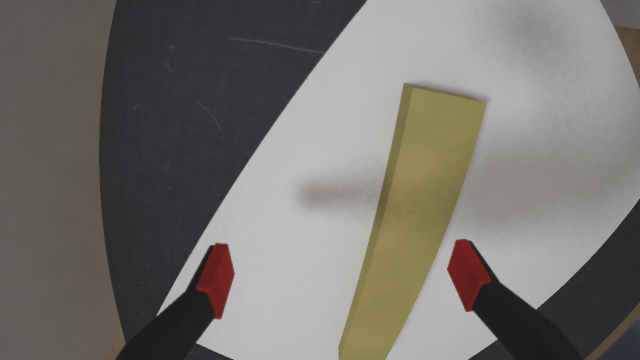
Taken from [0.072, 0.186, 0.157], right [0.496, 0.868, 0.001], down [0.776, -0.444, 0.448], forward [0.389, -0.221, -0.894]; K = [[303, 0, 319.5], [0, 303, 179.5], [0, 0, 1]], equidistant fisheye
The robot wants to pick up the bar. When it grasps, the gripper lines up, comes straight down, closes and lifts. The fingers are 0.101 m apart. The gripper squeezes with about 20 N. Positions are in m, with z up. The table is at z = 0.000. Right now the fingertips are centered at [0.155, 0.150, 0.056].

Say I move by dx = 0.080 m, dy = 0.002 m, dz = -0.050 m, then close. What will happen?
It's held firmly, and lifts cleanly.

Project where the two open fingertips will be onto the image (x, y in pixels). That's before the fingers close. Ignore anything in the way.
[322, 285] and [455, 278]

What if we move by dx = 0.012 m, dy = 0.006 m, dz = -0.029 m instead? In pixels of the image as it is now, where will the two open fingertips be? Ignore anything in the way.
[266, 235] and [448, 231]

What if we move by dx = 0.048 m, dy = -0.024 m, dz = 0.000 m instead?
[254, 328] and [431, 323]

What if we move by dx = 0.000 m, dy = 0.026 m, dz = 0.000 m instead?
[278, 239] and [498, 230]

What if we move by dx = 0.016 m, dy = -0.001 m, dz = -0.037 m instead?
[261, 236] and [434, 232]
